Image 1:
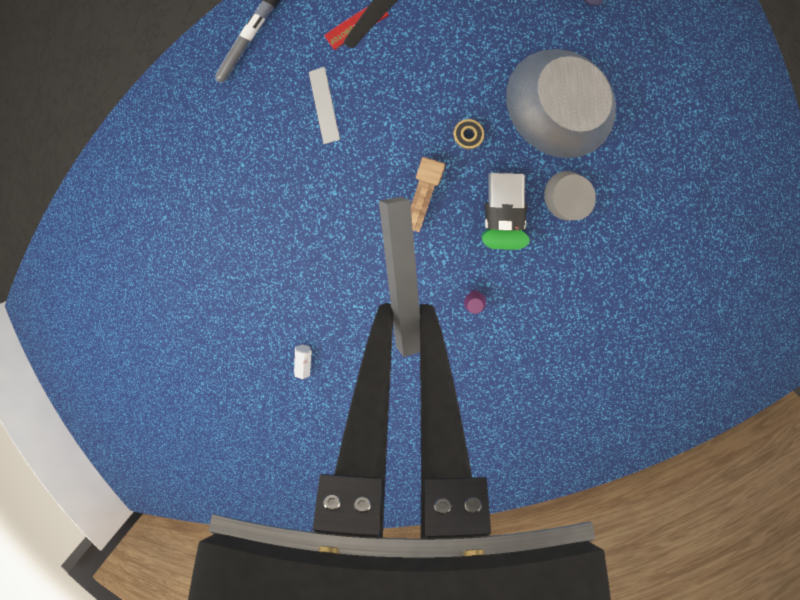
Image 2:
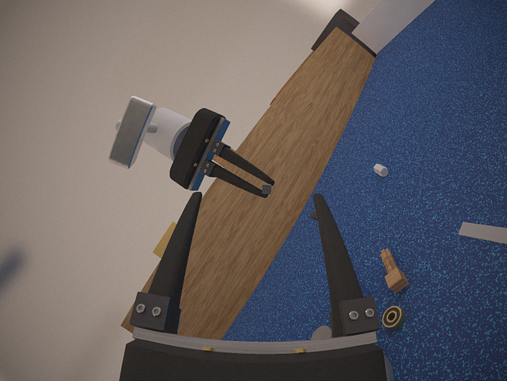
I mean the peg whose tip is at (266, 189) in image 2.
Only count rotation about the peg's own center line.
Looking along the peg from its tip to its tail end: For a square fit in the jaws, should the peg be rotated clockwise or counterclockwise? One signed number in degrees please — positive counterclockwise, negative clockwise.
-23

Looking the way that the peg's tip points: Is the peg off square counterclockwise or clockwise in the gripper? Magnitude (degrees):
Clockwise, 23 degrees
